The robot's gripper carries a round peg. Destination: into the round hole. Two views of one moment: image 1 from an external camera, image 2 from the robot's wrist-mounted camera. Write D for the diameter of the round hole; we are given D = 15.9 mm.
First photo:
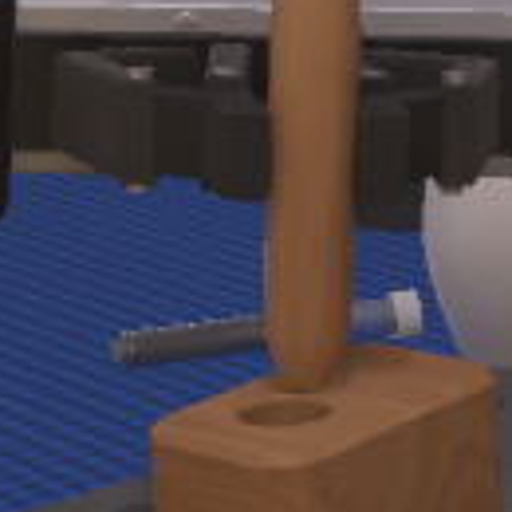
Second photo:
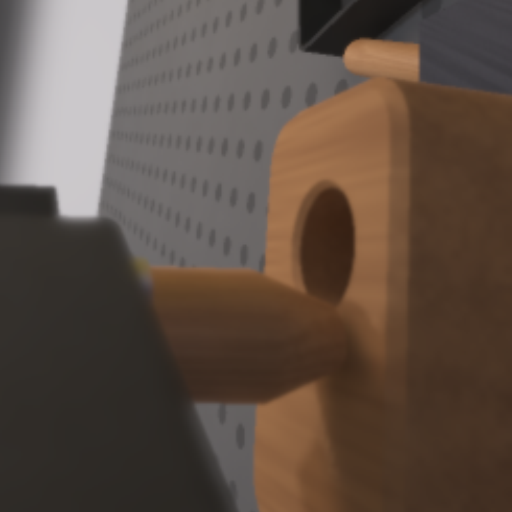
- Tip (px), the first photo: (305, 384)
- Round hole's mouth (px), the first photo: (284, 409)
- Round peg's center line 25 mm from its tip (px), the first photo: (309, 243)
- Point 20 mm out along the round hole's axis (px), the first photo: (276, 296)
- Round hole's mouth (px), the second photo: (320, 247)
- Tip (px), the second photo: (331, 337)
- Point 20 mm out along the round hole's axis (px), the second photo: (167, 224)
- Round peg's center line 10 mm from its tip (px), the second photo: (247, 334)
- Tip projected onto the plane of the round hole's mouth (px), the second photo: (336, 337)
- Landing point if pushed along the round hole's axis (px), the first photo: (305, 387)

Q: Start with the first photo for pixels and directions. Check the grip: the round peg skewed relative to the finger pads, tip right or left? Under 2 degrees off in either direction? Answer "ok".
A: ok

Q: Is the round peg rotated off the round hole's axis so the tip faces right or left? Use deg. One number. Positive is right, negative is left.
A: -5

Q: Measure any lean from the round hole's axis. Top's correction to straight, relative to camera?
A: 4° toward the camera.

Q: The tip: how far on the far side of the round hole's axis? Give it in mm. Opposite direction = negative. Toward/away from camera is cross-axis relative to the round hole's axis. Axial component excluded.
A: 11.3

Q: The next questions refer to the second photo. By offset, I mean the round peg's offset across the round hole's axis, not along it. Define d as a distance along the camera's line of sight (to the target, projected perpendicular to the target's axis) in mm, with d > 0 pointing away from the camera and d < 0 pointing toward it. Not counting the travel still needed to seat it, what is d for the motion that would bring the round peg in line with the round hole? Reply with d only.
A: 5.4

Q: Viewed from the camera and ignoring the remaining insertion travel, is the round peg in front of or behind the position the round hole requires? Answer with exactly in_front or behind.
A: in_front
